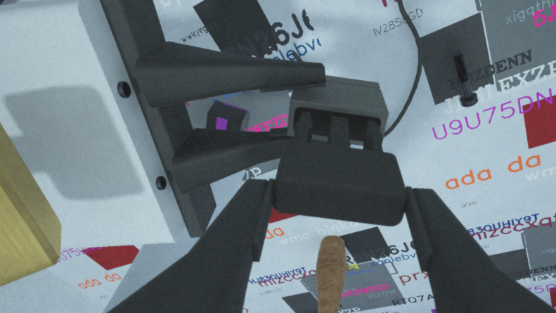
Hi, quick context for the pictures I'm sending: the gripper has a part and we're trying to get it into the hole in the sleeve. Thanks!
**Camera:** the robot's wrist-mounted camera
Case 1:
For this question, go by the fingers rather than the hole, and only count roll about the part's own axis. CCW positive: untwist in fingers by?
+5.0°
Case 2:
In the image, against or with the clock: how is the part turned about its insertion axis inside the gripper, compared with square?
with the clock
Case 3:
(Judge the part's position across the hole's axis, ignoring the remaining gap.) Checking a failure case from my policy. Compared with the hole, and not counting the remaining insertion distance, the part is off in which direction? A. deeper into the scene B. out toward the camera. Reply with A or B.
A
